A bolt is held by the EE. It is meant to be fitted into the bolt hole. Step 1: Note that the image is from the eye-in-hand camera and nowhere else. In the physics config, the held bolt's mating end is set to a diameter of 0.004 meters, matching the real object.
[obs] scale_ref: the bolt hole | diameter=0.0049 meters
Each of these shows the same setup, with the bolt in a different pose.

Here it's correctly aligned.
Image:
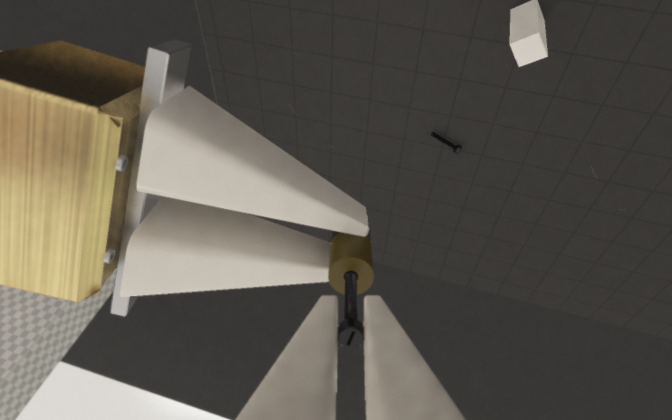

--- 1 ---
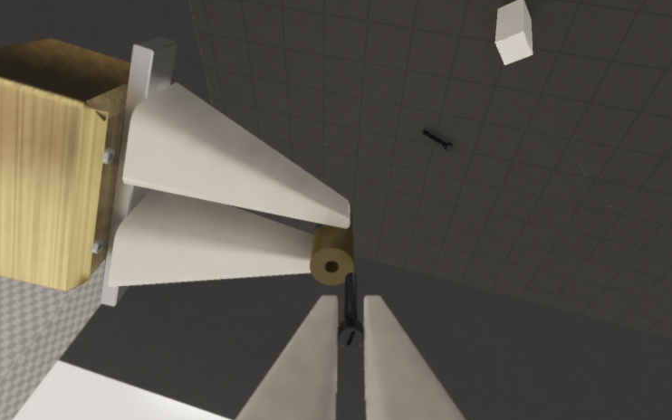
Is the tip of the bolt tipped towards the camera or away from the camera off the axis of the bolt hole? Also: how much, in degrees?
0°
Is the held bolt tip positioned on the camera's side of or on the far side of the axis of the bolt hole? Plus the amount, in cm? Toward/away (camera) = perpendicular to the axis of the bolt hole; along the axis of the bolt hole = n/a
0.01 cm to the far side

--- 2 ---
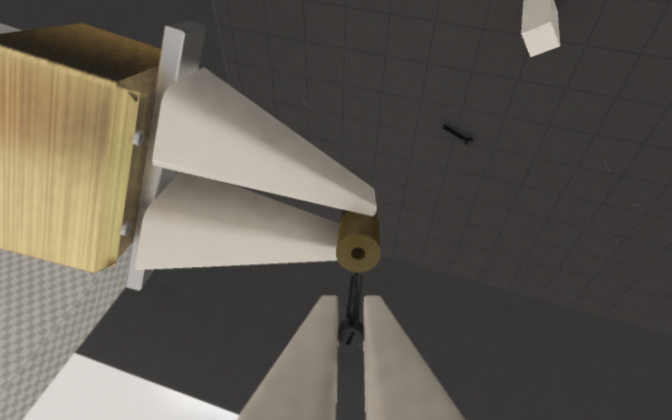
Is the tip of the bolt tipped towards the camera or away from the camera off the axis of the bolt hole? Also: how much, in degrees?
0°
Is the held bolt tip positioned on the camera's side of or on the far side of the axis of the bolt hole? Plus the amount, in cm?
0.54 cm to the far side
